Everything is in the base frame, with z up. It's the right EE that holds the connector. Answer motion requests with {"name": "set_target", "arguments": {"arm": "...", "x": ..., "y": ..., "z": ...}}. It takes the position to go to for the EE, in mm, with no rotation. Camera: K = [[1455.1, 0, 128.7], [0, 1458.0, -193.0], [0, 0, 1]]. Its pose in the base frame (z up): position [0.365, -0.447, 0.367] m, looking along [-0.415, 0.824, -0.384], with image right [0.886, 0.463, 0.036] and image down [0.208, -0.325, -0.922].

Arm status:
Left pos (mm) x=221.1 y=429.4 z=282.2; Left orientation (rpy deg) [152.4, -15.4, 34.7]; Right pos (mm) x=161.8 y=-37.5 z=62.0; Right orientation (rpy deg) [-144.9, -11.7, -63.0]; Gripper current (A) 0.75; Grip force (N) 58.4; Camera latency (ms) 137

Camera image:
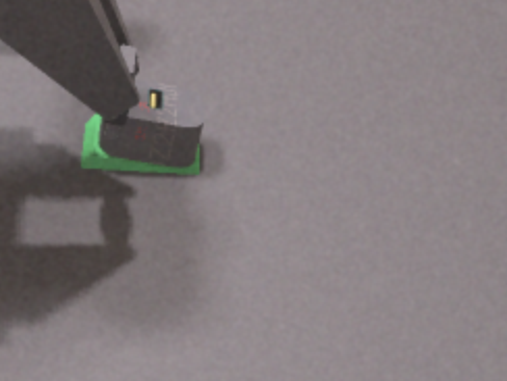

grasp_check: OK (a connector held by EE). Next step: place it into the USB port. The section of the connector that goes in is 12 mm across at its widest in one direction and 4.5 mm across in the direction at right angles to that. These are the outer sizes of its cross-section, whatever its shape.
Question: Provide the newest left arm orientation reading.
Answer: [152.4, -15.4, 34.7]

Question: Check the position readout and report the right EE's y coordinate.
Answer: -37.5

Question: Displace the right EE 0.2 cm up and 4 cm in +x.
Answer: {"name": "set_target", "arguments": {"arm": "right", "x": 201.8, "y": -37.5, "z": 64.0}}
